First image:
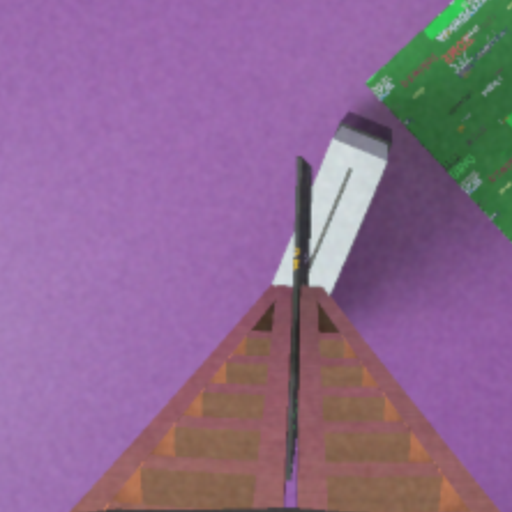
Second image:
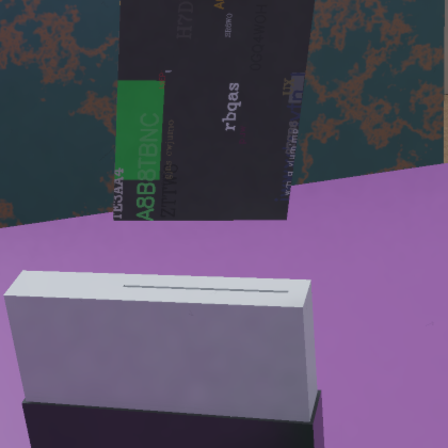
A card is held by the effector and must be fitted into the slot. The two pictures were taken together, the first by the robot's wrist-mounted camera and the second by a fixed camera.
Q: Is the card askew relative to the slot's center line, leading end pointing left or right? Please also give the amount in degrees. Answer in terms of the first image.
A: left, 4 degrees
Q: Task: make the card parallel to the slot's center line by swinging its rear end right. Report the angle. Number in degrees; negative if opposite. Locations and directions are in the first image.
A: -4
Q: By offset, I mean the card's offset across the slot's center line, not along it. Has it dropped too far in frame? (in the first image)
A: No
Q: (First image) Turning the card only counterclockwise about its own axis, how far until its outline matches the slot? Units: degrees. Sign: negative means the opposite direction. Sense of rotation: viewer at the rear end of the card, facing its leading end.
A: -21
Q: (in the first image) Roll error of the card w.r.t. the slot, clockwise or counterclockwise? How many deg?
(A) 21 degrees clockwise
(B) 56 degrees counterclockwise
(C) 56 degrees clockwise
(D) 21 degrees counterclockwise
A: D
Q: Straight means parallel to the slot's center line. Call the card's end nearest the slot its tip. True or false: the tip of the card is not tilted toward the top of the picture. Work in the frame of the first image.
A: True
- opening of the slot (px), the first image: (315, 252)
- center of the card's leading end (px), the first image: (308, 269)
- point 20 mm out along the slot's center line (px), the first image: (308, 269)
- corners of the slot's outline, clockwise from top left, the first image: (347, 170), (351, 172), (284, 329), (280, 327)
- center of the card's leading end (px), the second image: (200, 220)
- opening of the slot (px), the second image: (203, 288)
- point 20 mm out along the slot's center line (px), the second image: (197, 233)
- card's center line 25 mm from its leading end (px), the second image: (206, 146)
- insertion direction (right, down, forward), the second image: [0.12, 0.88, 0.46]
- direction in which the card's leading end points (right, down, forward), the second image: [-0.04, 0.86, 0.51]
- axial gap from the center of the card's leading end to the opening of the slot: 24.5 mm
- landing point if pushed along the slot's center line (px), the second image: (207, 288)
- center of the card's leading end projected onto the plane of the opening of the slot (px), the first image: (316, 248)
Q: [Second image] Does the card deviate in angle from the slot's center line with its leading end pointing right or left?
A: left
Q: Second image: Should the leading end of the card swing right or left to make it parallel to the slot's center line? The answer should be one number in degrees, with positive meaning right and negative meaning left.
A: 9
